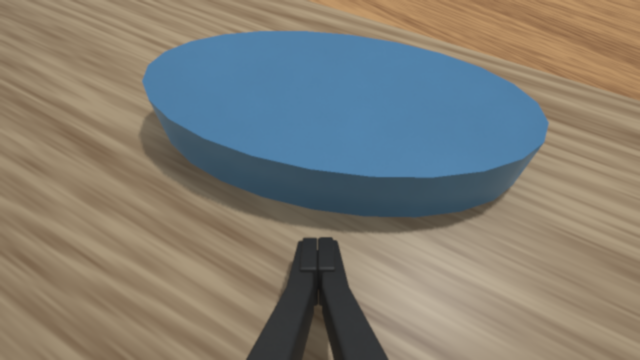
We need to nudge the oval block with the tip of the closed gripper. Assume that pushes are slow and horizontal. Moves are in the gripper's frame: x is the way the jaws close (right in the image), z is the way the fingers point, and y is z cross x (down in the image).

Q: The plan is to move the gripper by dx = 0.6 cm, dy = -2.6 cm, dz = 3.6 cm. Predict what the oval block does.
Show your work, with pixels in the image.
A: The push goes from [318, 254] to [329, 160].
In the image, it goes mostly up.
The center of mass is at [332, 115]. Projected to the push's height, it's at [332, 126].
The push's line passes through the center of mass.
Pushing up, through the center of mass, slides it with almost no turn.
Answer: It slides along with almost no turn.
